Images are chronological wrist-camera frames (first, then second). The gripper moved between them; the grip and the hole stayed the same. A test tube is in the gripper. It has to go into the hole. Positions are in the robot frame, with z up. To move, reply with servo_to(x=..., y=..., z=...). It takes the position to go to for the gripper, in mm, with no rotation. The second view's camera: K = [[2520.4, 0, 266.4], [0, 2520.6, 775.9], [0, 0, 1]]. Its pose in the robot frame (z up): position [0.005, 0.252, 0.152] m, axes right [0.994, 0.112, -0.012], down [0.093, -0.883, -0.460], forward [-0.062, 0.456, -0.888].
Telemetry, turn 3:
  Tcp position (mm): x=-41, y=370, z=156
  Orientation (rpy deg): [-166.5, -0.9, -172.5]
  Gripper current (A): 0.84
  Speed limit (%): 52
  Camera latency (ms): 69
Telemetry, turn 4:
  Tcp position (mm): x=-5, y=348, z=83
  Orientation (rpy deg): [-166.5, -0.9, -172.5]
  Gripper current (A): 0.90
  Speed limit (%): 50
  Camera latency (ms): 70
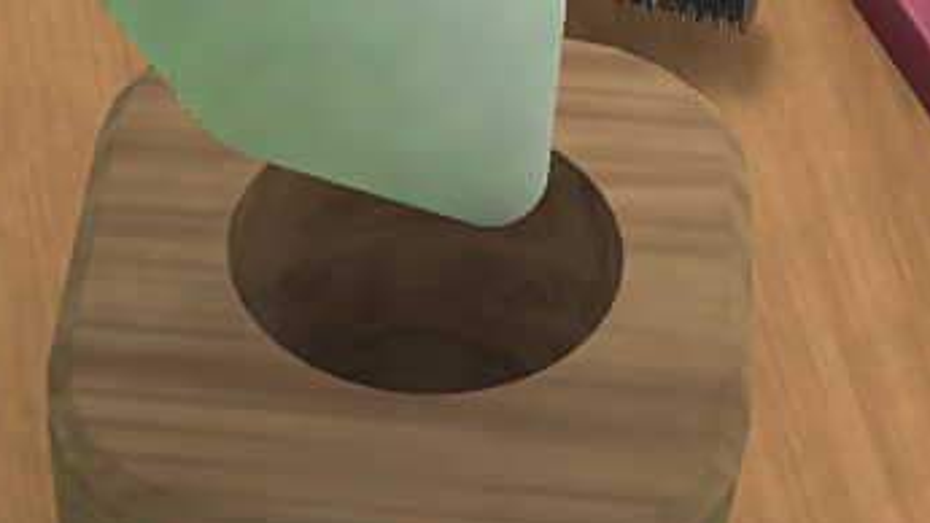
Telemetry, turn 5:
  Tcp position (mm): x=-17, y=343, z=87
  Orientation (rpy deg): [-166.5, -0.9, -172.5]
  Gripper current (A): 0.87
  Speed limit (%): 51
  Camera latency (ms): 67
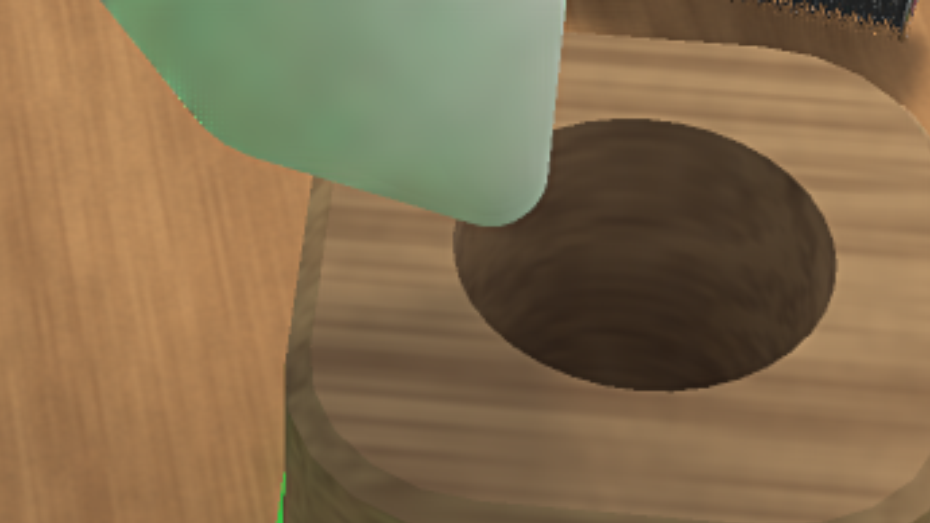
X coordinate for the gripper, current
-17 mm
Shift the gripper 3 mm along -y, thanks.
servo_to(x=-17, y=340, z=87)
